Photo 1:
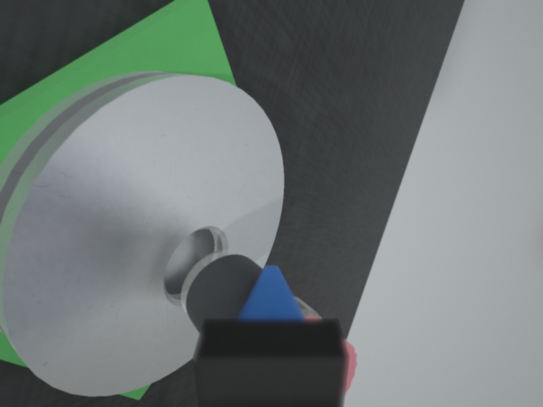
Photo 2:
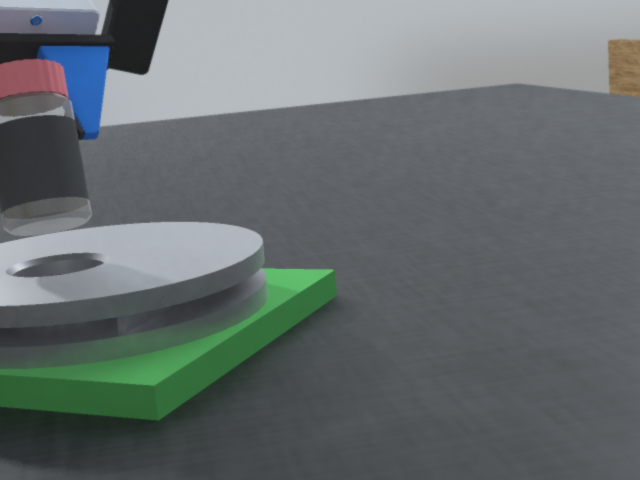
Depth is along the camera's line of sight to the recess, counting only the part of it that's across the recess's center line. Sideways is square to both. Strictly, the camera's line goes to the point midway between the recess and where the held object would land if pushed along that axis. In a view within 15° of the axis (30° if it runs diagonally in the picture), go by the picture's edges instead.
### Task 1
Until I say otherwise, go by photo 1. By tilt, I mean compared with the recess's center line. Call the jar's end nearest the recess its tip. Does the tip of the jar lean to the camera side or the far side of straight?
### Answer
It leans to the far side, by 17°.
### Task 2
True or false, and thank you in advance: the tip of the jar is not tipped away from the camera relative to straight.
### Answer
False
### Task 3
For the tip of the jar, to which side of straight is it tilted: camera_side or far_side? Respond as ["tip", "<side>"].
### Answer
["tip", "far_side"]
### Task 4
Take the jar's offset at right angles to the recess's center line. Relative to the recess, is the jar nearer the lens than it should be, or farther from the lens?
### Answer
Nearer
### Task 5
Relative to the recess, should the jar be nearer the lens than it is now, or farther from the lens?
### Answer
Farther
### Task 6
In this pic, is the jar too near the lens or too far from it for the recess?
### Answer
Too near
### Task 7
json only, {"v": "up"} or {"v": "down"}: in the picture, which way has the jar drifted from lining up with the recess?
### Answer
{"v": "down"}
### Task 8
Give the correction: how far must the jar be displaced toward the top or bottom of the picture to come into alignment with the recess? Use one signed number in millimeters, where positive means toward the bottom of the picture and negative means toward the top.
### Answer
-2 mm
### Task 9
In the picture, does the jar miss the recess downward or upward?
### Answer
It misses downward in the picture.
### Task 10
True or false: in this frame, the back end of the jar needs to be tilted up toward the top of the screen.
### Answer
True
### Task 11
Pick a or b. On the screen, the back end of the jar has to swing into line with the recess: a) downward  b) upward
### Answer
b
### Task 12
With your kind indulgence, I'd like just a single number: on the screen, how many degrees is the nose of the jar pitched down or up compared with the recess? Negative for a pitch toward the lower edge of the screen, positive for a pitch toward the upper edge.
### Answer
+11°
